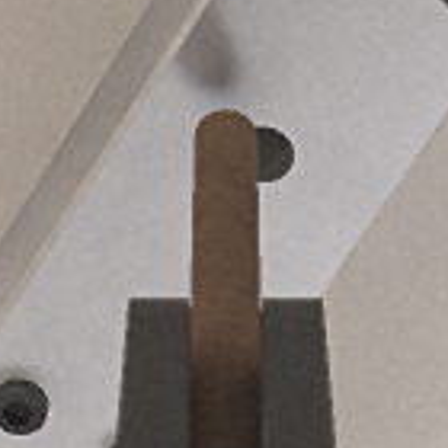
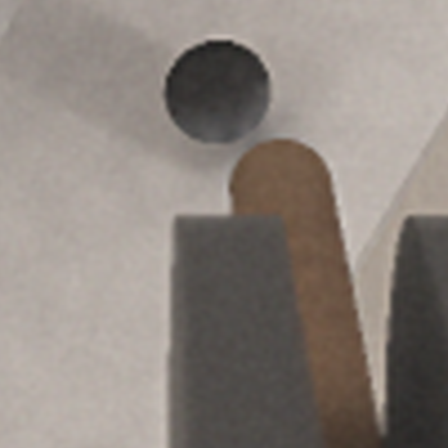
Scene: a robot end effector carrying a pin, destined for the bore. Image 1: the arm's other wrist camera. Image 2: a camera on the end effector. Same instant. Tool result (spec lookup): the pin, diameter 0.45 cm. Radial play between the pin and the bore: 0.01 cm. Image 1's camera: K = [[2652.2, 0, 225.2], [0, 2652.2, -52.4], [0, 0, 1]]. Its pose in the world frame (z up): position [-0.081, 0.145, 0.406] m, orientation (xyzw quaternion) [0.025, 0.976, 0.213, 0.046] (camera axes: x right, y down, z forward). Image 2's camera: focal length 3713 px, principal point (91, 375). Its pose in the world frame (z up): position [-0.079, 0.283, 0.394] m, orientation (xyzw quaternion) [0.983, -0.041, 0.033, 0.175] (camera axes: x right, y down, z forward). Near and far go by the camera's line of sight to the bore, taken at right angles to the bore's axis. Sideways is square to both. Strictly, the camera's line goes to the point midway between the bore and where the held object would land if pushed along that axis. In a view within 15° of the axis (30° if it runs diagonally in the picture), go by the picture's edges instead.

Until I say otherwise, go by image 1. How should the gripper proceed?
Tilt the pin's back end 4.4° left, pivoting on its tip. Shift the pin 2.8 mm right and 3.0 mm farther from the camera. Then guide it straight in.
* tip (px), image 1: (225, 137)
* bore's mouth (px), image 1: (262, 154)
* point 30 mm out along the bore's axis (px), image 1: (229, 390)
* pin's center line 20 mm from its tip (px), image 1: (225, 284)
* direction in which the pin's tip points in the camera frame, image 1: [0.00, -0.40, 0.91]
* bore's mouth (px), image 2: (217, 92)
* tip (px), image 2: (280, 188)
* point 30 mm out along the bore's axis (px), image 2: (310, 317)
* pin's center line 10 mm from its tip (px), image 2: (292, 265)
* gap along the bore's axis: 3.6 mm
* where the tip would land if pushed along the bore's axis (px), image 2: (270, 163)
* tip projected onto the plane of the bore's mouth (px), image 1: (229, 113)

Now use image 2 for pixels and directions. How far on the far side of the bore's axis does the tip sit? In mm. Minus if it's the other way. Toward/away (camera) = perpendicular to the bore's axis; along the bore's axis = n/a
4.0

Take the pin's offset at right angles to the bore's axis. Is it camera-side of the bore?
No.
